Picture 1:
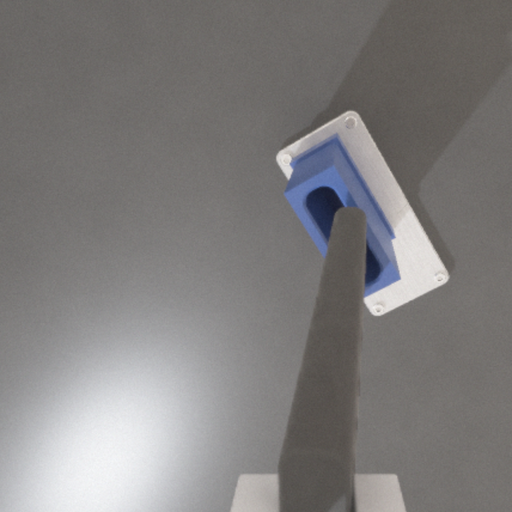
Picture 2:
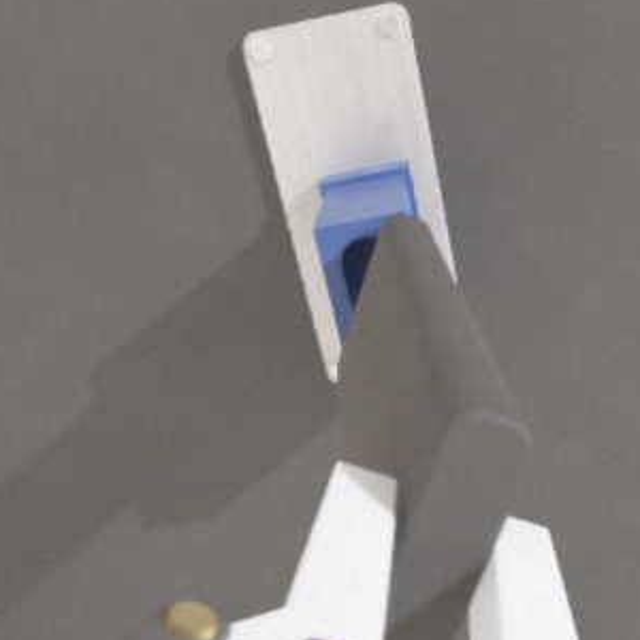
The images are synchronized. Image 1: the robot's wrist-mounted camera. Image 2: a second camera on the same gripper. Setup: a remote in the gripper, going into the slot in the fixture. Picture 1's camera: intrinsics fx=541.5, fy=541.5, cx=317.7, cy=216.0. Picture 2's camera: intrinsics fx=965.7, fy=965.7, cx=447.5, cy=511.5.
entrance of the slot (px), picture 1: [343, 237]
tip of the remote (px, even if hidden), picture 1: [349, 259]
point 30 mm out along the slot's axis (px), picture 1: [343, 265]
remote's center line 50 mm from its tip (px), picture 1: [342, 321]
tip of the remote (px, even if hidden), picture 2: [382, 304]
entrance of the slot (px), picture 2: [383, 329]
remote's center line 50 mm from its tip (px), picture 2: [396, 368]
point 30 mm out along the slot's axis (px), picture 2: [381, 368]
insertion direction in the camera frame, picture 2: [-0.04, -0.48, 0.88]
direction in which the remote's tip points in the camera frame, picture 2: [-0.12, -0.46, 0.88]
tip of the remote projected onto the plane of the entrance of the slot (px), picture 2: [383, 298]
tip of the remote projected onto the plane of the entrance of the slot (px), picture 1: [349, 254]

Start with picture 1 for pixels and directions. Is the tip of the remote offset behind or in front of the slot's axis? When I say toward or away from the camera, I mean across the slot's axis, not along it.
behind

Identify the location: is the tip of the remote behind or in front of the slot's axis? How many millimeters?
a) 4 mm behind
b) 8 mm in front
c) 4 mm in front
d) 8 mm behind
d

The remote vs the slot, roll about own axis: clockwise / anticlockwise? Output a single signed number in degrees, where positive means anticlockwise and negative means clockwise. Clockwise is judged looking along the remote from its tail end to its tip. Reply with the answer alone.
-31

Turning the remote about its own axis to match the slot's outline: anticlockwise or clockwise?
anticlockwise

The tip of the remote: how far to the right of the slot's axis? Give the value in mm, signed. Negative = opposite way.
2

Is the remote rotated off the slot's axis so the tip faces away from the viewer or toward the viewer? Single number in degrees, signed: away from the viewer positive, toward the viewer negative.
-2

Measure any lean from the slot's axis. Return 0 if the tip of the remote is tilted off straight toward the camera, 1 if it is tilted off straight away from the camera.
0

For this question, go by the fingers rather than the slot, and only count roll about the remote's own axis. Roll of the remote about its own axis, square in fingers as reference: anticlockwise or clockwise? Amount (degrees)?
0 degrees

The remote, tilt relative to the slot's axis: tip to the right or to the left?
right
